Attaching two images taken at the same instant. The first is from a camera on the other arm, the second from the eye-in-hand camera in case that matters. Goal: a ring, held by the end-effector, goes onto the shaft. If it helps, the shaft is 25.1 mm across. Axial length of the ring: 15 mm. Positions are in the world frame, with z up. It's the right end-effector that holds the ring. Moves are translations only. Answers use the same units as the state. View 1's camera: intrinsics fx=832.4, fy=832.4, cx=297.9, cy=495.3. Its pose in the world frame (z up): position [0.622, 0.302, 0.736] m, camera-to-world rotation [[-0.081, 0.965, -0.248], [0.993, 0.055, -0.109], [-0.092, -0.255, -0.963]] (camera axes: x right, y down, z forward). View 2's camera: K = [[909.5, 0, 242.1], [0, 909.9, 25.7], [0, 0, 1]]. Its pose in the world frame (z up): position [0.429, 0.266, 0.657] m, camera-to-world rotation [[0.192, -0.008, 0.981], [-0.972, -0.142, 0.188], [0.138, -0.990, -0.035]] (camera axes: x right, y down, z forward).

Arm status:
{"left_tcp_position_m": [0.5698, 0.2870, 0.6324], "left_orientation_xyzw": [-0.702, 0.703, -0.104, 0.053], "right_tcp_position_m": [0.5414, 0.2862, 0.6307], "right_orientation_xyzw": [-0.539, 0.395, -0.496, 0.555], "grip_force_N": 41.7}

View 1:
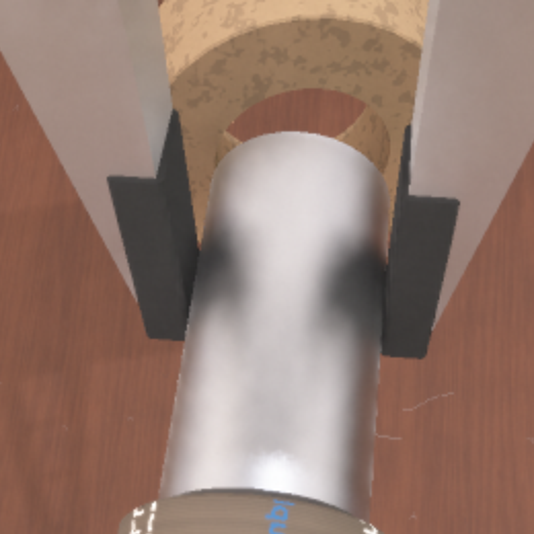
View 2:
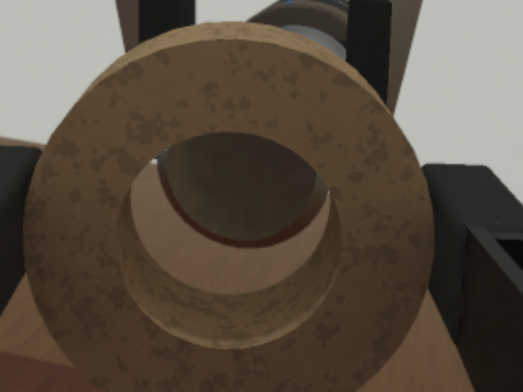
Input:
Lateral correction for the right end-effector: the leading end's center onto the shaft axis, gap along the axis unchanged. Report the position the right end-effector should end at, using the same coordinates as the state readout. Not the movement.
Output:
[0.5411, 0.2868, 0.6329]
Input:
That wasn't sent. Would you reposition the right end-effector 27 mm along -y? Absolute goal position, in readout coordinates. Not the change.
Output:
[0.5414, 0.2592, 0.6307]
